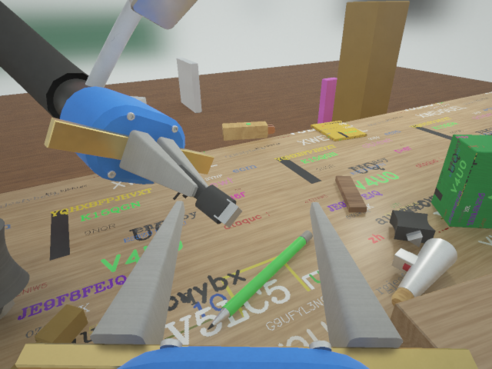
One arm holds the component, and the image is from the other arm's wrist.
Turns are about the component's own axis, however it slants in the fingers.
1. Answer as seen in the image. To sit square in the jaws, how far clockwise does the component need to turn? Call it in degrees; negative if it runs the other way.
-25

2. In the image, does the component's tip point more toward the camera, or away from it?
Toward

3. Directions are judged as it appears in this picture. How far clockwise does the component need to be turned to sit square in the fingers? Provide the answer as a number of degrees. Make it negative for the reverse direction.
-25
